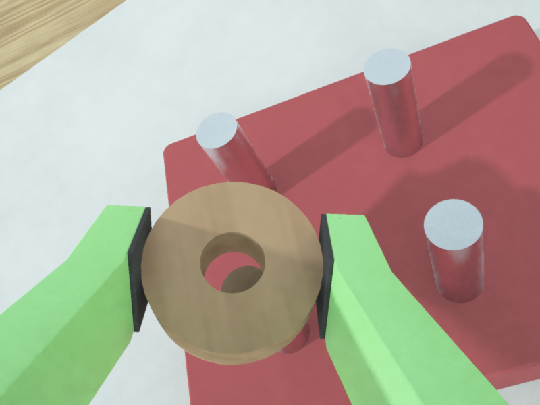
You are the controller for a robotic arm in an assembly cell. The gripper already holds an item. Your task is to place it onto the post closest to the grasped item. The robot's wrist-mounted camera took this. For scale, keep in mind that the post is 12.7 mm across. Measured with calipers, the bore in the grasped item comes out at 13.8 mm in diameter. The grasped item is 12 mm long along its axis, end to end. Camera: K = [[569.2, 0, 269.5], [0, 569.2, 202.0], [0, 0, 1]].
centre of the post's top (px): (244, 290)
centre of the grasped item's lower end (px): (233, 279)
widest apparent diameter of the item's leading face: 167 px
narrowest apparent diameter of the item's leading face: 158 px
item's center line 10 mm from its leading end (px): (232, 265)
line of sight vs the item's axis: 18 degrees
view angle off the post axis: 29 degrees
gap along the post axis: 6.8 mm
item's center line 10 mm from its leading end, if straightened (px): (216, 263)
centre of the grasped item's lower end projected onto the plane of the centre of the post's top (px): (244, 289)
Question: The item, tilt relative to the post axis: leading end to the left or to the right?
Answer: left
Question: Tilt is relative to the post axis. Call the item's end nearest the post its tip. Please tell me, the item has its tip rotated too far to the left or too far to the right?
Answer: Too far to the left.
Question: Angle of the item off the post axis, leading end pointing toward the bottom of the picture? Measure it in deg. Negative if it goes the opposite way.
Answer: -3
